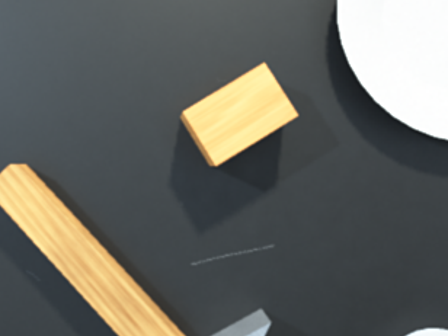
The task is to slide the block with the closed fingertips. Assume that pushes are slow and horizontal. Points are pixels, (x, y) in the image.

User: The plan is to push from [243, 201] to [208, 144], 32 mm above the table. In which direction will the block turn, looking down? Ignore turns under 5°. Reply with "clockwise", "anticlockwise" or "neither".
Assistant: clockwise
